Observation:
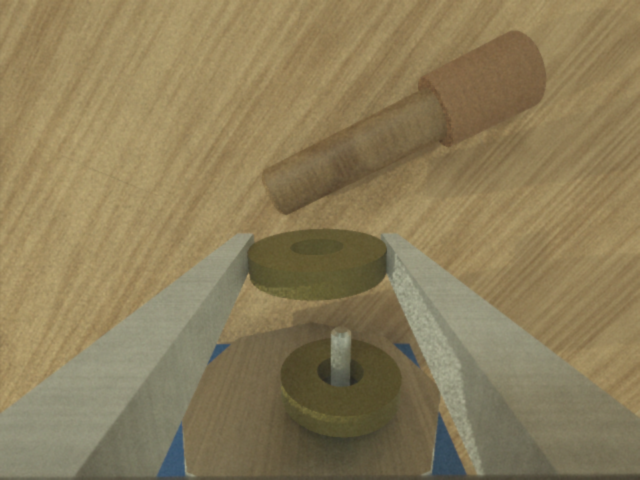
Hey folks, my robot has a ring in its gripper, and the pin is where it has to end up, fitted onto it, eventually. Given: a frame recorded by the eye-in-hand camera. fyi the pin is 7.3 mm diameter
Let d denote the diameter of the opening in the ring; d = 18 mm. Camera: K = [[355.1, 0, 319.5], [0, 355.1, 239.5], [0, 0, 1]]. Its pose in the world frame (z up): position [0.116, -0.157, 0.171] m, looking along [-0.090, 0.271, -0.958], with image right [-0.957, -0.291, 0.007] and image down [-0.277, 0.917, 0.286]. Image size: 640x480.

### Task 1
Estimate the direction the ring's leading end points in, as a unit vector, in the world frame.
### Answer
[-0.32, 0.95, 0.00]
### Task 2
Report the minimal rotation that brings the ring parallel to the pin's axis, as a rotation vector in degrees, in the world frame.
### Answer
[0, 0, -2]
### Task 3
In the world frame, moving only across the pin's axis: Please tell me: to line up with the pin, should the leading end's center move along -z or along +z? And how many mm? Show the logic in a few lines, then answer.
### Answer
Move right ≈ 8.6 mm, along [-0.96, -0.29, 0.04]
Move to the far side ≈ 3.1 mm, along [-0.04, -0.01, -1.00]
z: 8.6 × 0.04 + 3.1 × -1.0 = -2.8 mm
So: -z, 2.8 mm
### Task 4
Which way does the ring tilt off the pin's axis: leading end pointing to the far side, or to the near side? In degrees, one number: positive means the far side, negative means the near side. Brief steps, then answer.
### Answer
Leading end at (317, 270)
10 mm back along its center line: (316, 242)
If it were straight, that would be at (317, 242)
The difference has a component of 0.0 px to the near side
At about 0.88 px/mm, that's 0.0 / 0.88 = 0.0 mm
Its tail end leans asin(0.0 / 10) = 0° that way
So: 0
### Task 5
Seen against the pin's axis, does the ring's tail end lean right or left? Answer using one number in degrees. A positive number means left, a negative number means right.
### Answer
+2
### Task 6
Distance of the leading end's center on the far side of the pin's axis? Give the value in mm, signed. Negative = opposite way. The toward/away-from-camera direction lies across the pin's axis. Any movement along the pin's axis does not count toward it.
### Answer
-3.1
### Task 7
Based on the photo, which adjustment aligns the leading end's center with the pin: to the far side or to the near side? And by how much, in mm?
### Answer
Far side, 3.1 mm
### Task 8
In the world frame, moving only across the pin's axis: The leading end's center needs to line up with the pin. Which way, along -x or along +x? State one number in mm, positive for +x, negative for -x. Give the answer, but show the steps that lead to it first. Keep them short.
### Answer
Move right ≈ 8.6 mm, along [-0.96, -0.29, 0.04]
Move to the far side ≈ 3.1 mm, along [-0.04, -0.01, -1.00]
x: 8.6 × -0.96 + 3.1 × -0.04 = -8.4 mm
So: -8.4
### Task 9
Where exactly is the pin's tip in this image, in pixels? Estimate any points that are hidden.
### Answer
(341, 329)
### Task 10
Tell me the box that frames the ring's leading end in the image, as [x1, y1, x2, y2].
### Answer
[249, 249, 386, 301]
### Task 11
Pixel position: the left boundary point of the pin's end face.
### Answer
(334, 329)
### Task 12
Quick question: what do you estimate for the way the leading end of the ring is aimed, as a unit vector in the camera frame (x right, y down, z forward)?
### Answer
[0.03, 0.96, 0.29]
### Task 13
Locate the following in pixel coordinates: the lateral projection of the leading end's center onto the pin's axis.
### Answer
(342, 267)
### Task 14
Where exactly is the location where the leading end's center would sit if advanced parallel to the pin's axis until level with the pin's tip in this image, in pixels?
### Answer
(317, 333)
